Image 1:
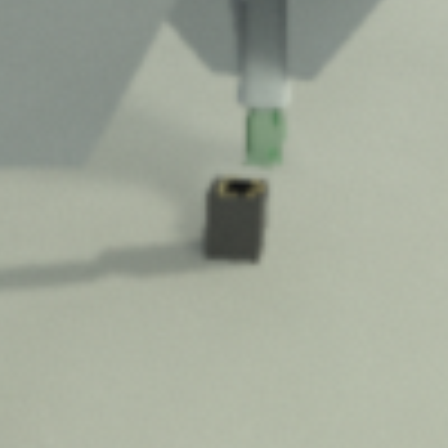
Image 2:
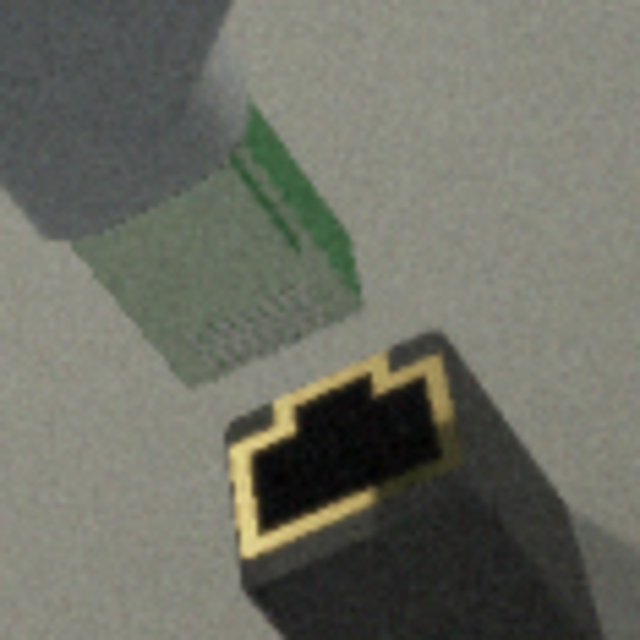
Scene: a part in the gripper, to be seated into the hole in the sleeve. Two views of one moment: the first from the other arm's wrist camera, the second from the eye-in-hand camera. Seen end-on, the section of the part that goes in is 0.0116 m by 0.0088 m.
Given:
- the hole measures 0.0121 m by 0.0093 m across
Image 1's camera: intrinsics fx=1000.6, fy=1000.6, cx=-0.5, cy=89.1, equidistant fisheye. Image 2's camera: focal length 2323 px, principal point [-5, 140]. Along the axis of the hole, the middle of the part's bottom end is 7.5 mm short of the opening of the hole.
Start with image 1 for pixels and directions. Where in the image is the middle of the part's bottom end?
[260, 160]
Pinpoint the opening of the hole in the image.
[238, 186]
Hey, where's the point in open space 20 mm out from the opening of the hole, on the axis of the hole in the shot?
[242, 111]
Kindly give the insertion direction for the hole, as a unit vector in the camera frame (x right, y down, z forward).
[0.01, 0.98, 0.22]
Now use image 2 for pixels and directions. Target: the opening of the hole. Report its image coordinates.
[342, 455]
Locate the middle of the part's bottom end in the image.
[272, 316]
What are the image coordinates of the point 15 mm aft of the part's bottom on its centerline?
[142, 146]
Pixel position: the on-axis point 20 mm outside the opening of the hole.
[170, 234]
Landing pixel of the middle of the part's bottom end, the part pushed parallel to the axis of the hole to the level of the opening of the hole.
[332, 394]
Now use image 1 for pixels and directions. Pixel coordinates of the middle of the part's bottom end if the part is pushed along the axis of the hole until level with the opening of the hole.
[258, 188]
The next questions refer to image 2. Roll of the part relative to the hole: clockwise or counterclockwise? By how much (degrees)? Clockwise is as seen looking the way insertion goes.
0.0°
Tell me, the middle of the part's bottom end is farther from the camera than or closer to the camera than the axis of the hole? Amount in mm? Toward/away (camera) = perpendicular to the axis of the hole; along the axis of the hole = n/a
Farther, 5.0 mm
